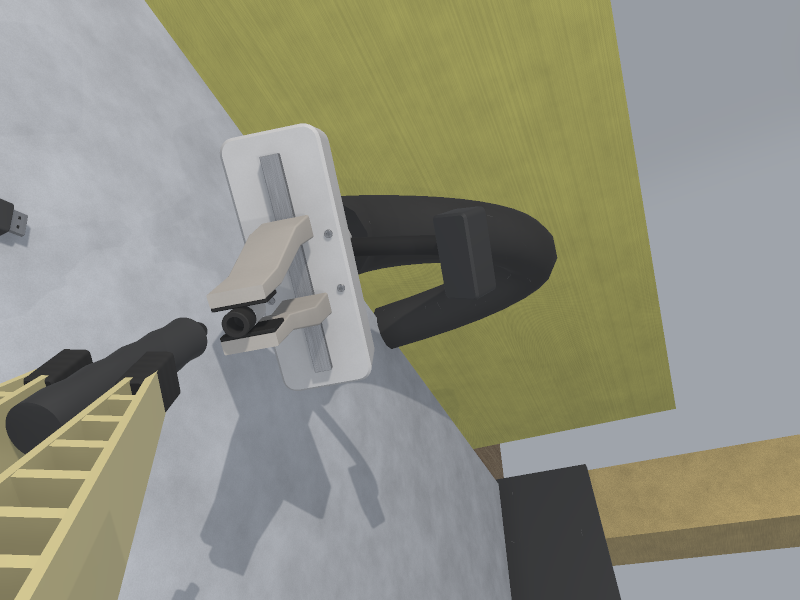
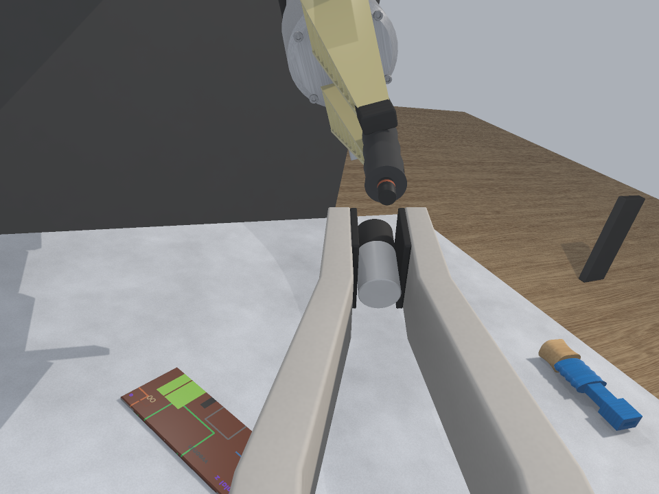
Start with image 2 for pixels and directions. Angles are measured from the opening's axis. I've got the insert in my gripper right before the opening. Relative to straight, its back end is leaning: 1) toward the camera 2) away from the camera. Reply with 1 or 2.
2
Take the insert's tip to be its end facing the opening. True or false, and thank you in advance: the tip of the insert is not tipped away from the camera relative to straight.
True
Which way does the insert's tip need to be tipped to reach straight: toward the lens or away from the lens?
Away from the lens, by 6°.
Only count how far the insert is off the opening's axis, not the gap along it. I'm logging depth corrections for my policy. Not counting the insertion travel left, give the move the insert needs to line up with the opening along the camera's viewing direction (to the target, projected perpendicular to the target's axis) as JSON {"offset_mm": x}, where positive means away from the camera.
{"offset_mm": -4.2}
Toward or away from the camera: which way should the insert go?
Toward the camera
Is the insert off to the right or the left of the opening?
It's off to the right.
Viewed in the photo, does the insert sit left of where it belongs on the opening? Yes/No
No
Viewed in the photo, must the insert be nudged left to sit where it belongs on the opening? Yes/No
Yes
